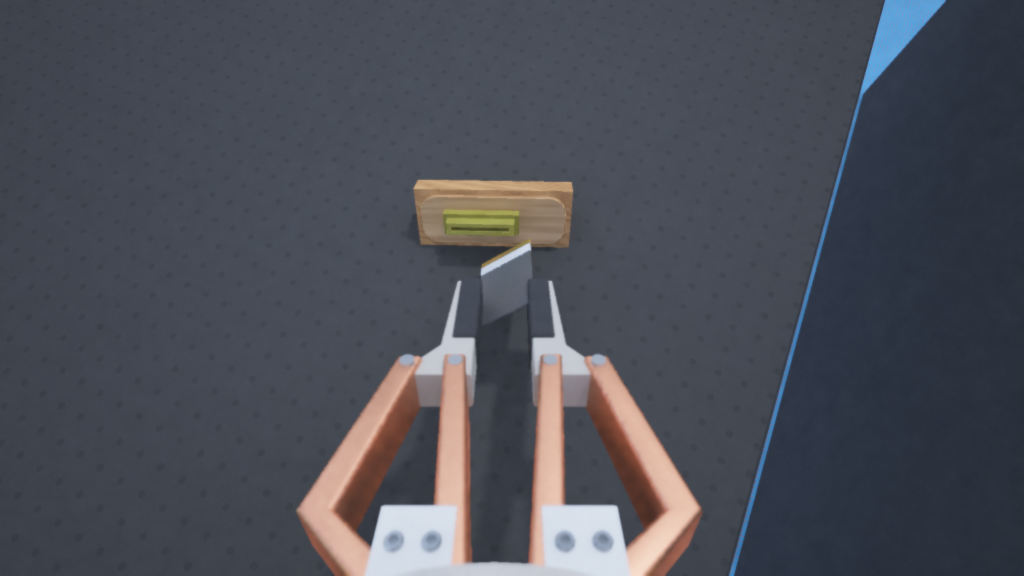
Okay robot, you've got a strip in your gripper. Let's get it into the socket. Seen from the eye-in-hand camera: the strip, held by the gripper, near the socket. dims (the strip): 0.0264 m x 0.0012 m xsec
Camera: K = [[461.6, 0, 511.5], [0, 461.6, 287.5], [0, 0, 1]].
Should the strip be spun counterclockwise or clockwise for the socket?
Clockwise

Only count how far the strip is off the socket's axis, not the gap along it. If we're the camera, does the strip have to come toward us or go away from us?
toward us

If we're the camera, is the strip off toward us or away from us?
away from us

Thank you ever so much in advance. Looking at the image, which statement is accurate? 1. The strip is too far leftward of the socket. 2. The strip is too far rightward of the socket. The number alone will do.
2

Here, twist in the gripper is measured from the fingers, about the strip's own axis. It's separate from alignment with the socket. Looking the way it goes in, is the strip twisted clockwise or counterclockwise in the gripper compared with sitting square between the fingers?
It's twisted counterclockwise in the gripper.

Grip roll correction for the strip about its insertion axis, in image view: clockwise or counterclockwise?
clockwise

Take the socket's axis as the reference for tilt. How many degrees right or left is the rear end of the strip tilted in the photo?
2° right.

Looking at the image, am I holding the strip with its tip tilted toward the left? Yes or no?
Yes
